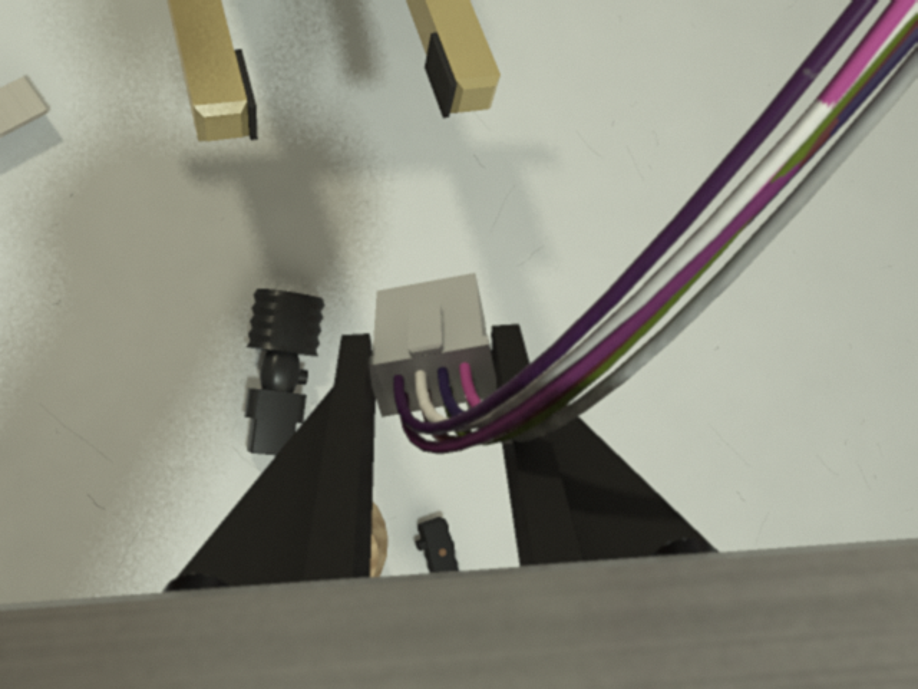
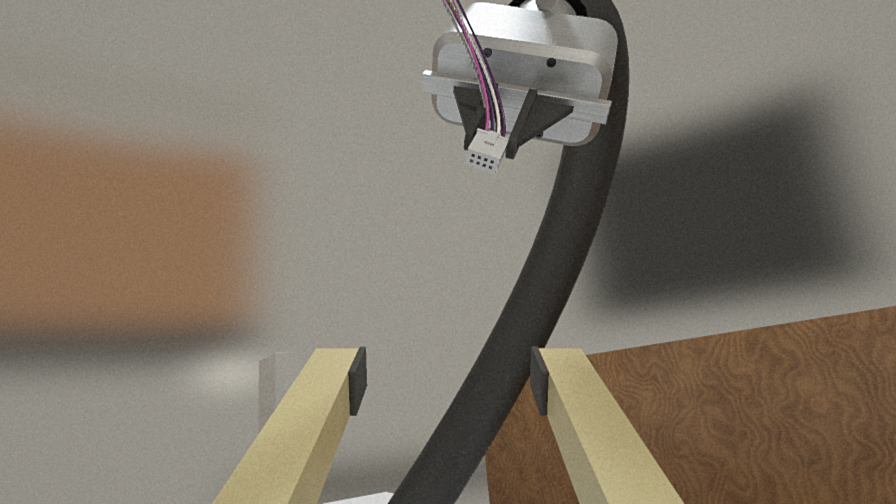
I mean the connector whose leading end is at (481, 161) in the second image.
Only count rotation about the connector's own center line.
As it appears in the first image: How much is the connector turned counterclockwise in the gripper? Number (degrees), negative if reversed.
+9
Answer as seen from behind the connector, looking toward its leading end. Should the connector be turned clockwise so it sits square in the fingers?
Yes
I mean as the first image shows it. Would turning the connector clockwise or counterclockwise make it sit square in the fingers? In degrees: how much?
Clockwise, 9°
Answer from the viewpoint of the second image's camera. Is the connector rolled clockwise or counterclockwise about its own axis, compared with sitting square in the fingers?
Clockwise
